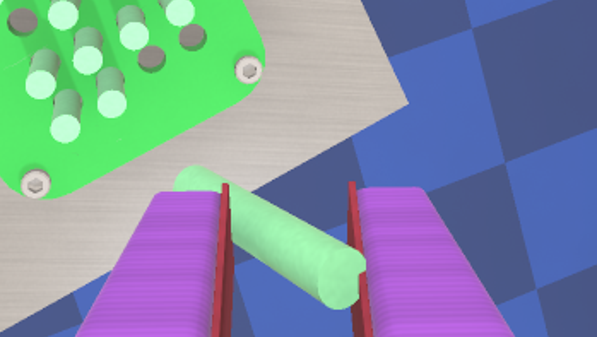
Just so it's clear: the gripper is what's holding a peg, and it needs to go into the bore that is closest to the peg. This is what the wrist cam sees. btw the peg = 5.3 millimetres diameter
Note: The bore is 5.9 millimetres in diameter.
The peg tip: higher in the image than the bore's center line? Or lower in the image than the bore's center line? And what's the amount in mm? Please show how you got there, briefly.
Tip at x=193, y=187, bore at x=151, y=59
Gap along the axis ≈ 74.4 mm
Pushed straight in, it lands at x=151, y=48
Its miss has a component of 10.5 px toward the top of the picture
Scale that way ≈ 4.78 px/mm
Offset = 10.5 / 4.78 = 2.2 mm
Final answer: 2.2 mm higher

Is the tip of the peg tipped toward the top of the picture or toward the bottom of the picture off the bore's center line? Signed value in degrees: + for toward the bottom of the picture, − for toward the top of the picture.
5

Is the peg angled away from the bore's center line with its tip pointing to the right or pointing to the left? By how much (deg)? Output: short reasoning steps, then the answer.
Tip at x=193, y=187
30 mm back along its center line: x=335, y=273
If it were straight, that would be at x=235, y=323
The difference has a component of 104.5 px to the right
At about 11.43 px/mm, that's 104.5 / 11.43 = 9.1 mm
Its rear end leans asin(9.1 / 30) = 18° that way, so its tip points to the left
Final answer: 18° left
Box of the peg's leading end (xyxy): [173, 165, 213, 209]
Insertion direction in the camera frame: [-0.21, -0.12, 0.97]
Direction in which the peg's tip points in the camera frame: [-0.49, -0.02, 0.87]
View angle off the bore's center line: 14°
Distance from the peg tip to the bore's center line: 2.2 mm
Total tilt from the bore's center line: 18°
